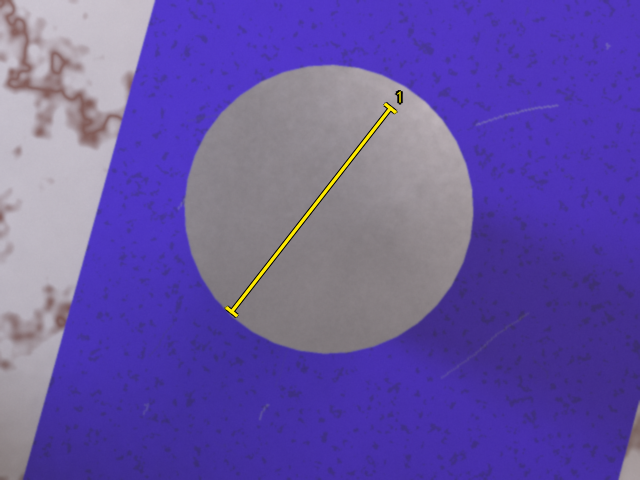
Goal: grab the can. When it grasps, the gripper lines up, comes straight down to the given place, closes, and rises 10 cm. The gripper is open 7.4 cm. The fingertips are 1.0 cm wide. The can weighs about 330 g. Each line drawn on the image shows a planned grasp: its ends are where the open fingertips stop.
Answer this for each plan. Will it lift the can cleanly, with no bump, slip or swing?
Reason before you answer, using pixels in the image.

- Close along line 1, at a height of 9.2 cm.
Open fingertips: [231, 311] and [390, 108]
Way in: clear.
The fingers overlap it by 3.0 cm from their tips.
Width at the pads: 6.5 cm
Once gripped, the pads press on it head-on.
Weight: about 330 g
Center of mass: [325, 221], 0.5 cm horizontally from the middle of where it's gripped
The pads can hold that.
Answer: Yes.
